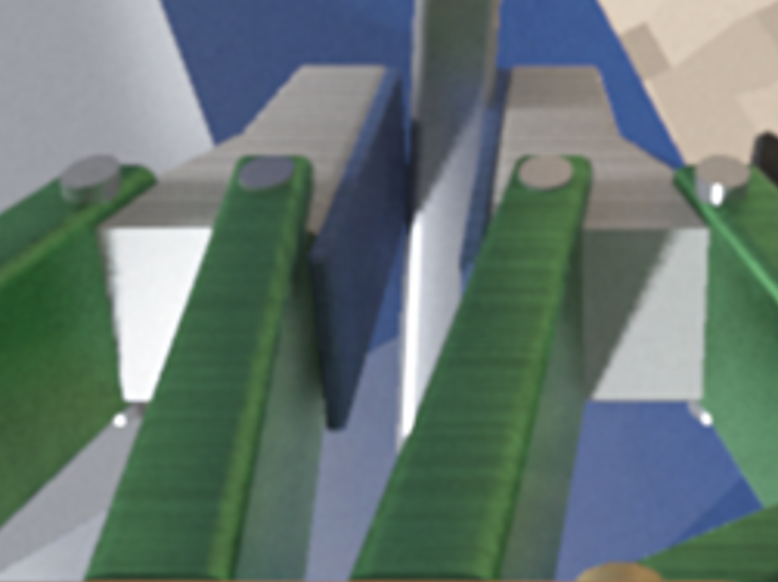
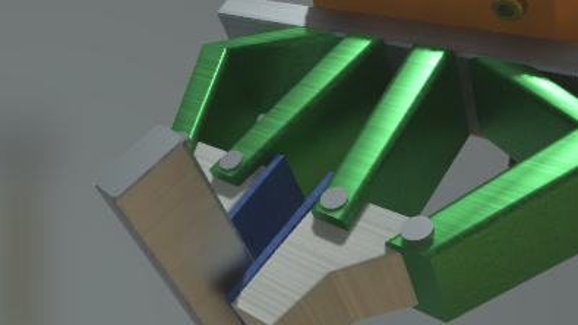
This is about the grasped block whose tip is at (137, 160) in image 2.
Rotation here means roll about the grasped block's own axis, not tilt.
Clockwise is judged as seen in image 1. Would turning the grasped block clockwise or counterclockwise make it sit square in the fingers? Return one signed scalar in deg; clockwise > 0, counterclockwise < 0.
9.4
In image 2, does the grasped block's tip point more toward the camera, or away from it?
toward
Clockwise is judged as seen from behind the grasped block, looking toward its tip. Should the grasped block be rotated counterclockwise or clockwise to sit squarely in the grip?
clockwise
